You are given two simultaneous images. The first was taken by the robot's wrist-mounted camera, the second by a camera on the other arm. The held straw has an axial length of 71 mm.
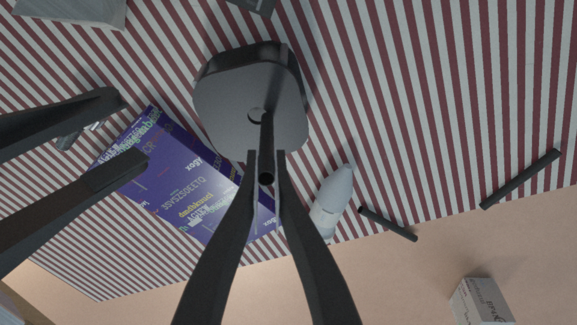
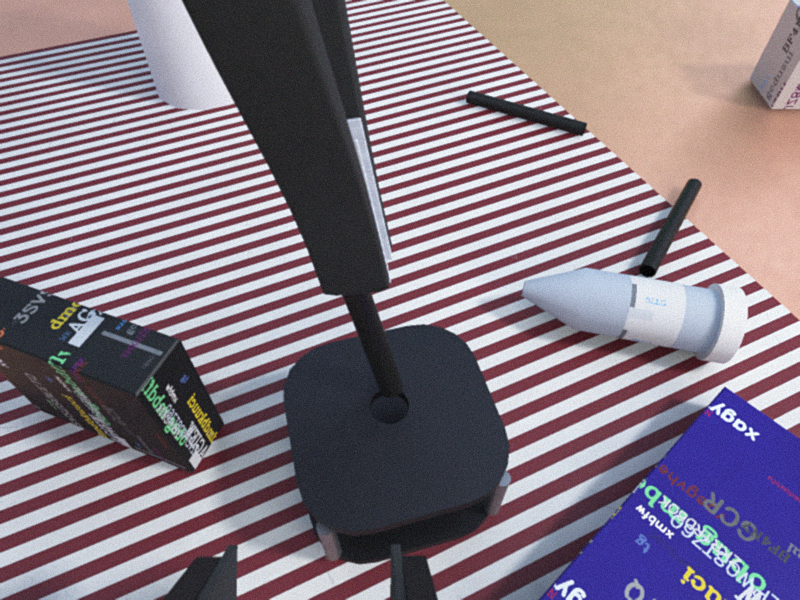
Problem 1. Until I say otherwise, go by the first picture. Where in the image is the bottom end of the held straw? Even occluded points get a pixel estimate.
(267, 118)
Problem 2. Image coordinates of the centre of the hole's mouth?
(257, 116)
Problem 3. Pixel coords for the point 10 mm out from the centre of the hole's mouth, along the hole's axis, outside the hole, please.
(255, 125)
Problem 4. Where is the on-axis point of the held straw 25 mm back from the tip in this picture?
(266, 134)
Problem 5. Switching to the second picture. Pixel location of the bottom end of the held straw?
(391, 387)
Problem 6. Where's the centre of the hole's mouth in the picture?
(389, 405)
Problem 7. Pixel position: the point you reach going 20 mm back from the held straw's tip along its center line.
(377, 350)
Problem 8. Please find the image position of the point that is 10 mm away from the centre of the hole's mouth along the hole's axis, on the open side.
(388, 389)
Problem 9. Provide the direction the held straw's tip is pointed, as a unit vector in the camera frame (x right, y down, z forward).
[0.19, 0.67, 0.72]
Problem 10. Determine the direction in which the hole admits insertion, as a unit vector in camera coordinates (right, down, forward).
[0.00, 0.63, 0.78]
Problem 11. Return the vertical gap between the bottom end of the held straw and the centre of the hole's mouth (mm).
0.9
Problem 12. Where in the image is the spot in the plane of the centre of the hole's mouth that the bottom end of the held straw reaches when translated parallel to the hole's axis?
(391, 389)
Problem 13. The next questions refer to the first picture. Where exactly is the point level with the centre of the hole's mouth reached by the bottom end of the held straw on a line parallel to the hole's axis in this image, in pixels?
(267, 117)
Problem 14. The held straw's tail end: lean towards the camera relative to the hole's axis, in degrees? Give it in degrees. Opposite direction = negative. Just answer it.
12
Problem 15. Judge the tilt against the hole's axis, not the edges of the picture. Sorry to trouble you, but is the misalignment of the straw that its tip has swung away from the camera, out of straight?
Yes
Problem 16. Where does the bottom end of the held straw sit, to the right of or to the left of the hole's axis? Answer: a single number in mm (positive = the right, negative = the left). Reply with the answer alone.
5.9
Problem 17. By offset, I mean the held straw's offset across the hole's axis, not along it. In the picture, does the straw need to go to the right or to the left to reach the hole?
It needs to go to the left.
